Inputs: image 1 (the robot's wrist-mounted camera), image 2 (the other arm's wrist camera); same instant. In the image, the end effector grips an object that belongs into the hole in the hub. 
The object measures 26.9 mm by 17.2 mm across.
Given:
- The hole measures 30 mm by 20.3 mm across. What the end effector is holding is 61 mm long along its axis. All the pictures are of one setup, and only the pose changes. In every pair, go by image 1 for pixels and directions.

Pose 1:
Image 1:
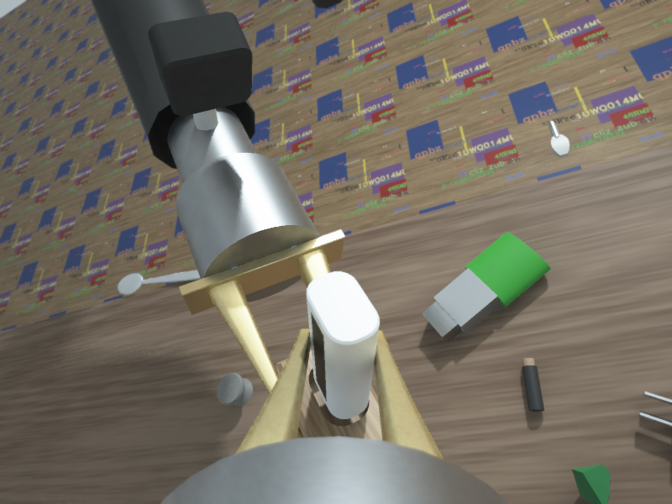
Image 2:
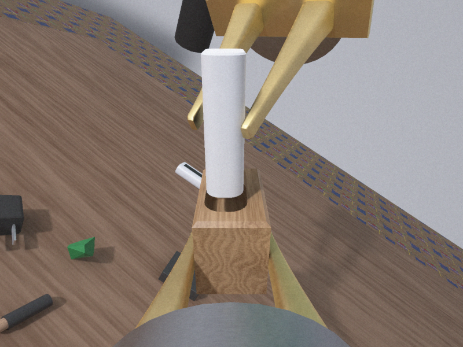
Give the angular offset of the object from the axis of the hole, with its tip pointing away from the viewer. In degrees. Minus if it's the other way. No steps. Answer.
0

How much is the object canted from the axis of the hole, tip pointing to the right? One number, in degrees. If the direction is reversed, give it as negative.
0

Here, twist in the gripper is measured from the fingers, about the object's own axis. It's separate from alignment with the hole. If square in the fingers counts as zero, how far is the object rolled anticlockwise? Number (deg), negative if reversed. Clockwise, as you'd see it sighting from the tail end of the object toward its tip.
27

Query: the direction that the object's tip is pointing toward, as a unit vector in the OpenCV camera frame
[0.00, 0.66, 0.75]

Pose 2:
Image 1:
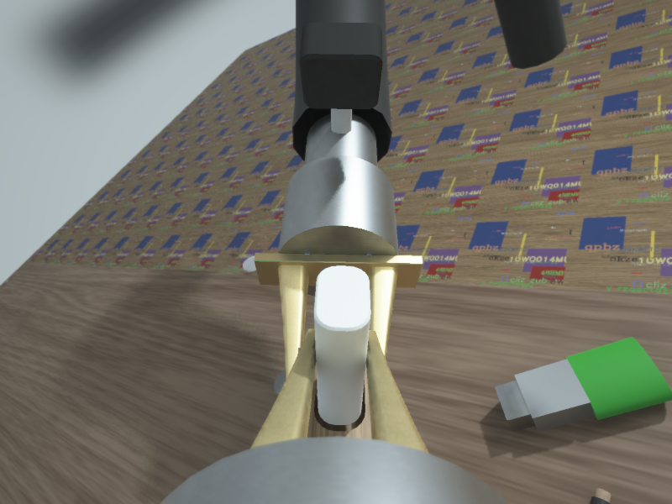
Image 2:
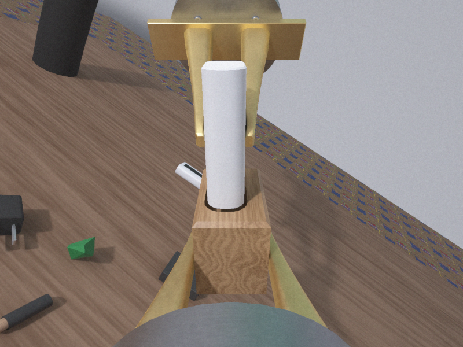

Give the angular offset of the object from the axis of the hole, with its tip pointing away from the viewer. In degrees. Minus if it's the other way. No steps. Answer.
0

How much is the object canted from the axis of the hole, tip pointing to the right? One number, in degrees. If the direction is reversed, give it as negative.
0

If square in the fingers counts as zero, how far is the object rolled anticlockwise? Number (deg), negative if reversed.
0

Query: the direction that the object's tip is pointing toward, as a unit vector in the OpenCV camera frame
[-0.01, 0.73, 0.68]

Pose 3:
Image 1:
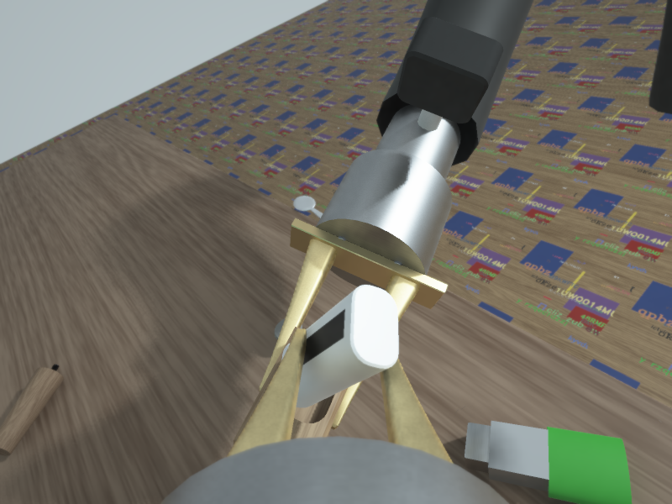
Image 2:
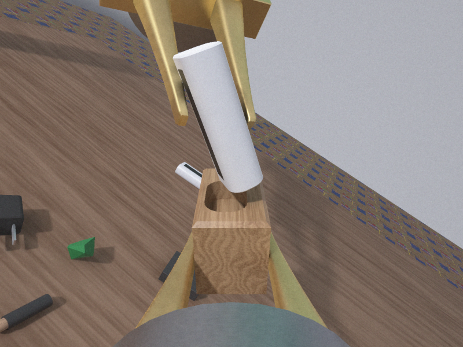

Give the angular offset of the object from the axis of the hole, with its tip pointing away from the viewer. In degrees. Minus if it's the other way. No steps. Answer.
0

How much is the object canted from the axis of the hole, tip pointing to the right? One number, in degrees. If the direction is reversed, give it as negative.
-18

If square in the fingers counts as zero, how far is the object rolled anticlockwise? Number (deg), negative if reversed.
-2

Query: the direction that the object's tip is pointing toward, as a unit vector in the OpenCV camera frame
[-0.46, 0.47, 0.75]

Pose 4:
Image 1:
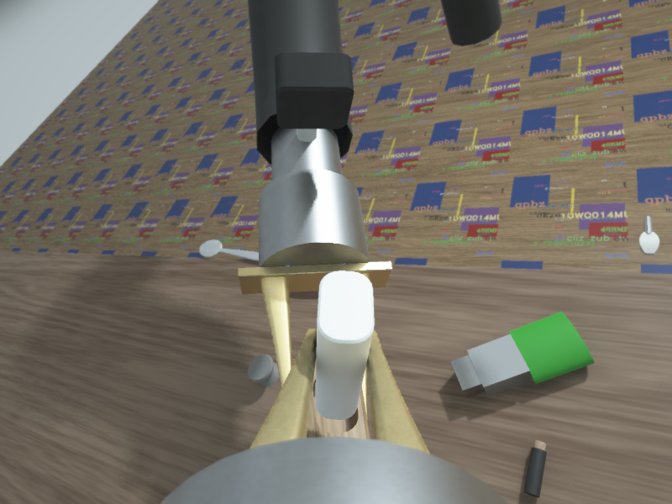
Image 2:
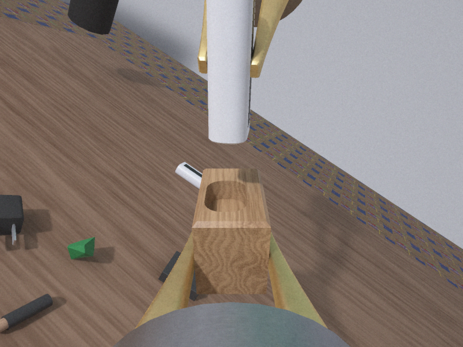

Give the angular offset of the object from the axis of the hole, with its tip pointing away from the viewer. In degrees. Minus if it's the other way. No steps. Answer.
0

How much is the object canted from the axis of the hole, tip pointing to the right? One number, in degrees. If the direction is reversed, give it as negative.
1

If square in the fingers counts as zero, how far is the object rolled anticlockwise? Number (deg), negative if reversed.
0

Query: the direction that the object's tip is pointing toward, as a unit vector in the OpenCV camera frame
[-0.05, 0.66, 0.75]

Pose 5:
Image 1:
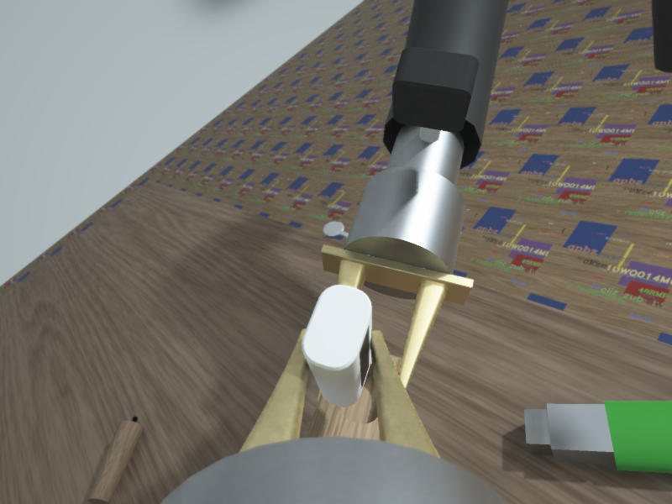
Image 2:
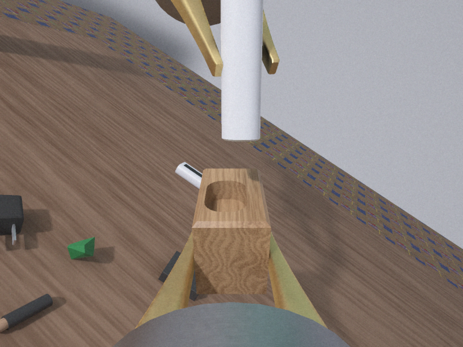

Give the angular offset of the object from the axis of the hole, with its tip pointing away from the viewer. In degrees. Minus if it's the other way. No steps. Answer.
12

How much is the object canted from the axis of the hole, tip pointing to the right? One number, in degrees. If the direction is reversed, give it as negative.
3

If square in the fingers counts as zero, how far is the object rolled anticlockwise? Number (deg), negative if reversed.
-18

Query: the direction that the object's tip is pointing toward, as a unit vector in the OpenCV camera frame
[0.07, 0.49, 0.87]

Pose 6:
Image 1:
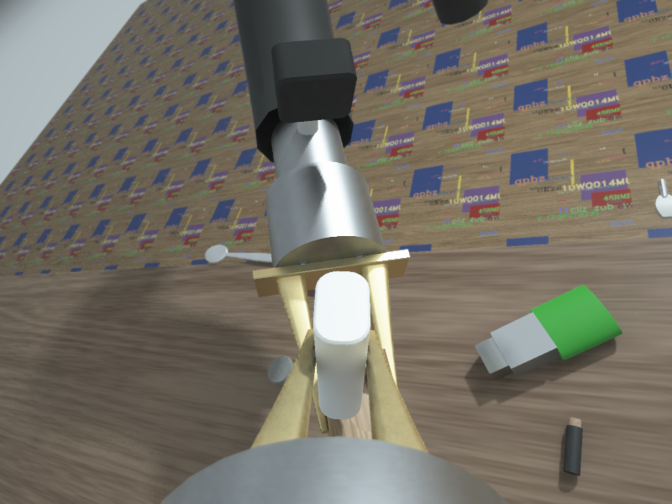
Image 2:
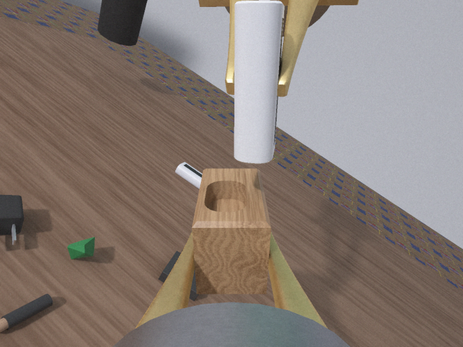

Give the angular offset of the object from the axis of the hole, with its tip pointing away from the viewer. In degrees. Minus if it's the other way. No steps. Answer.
0

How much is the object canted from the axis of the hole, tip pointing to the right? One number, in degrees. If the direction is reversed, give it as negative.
0

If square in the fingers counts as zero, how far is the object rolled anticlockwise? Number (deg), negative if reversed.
0

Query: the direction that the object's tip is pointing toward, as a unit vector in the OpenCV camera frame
[0.00, 0.66, 0.75]
